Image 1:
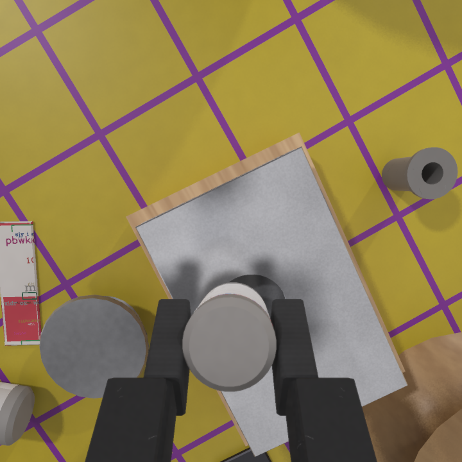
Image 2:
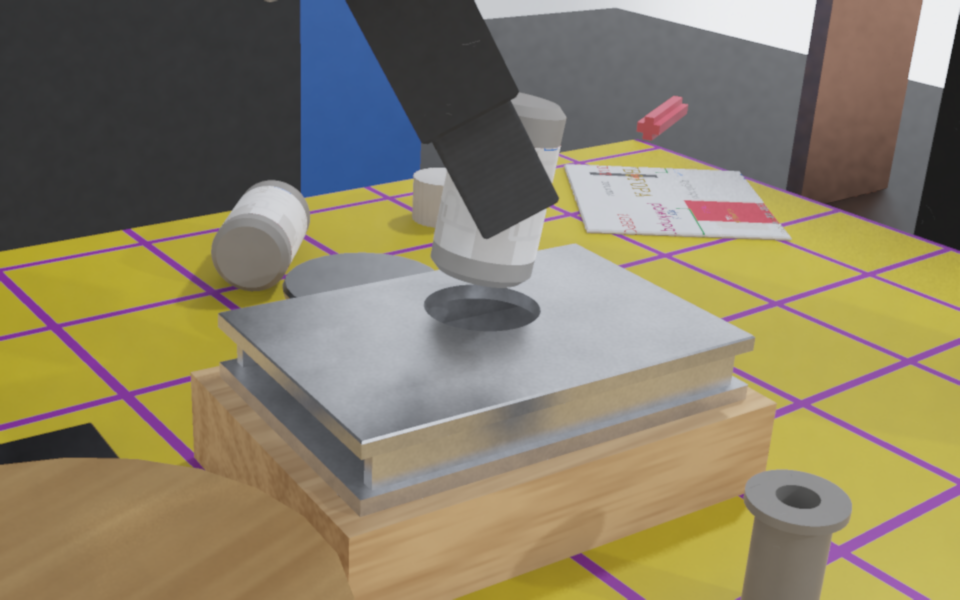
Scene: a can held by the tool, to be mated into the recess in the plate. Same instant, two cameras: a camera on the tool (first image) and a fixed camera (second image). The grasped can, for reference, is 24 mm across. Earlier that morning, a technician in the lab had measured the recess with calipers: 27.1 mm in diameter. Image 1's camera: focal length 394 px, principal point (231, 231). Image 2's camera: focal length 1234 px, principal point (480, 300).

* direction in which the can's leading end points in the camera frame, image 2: [-0.20, 0.93, 0.30]
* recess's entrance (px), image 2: (482, 306)
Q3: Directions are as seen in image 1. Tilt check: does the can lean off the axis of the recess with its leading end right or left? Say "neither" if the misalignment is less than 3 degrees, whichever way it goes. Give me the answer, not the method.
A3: neither
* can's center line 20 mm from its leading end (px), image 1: (231, 327)
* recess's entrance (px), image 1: (251, 310)
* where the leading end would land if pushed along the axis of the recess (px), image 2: (477, 295)
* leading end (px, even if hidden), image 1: (233, 315)
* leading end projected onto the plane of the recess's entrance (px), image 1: (232, 310)
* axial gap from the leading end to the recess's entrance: 6 mm
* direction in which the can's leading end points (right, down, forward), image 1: [0.03, 0.03, 1.00]
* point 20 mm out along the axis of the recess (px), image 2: (487, 225)
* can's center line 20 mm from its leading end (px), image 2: (496, 190)
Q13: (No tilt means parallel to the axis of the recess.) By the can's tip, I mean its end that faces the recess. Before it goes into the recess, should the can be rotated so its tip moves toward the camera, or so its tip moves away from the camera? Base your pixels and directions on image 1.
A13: It should be rotated so its tip moves toward the camera.
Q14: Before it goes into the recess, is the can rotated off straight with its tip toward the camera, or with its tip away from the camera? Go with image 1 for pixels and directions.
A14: It's rotated with its tip away from the camera.
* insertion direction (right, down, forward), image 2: [-0.05, 0.92, 0.39]
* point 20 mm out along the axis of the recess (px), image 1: (257, 330)
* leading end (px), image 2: (479, 273)
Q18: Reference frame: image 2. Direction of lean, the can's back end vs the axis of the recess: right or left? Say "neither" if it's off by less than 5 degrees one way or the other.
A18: right
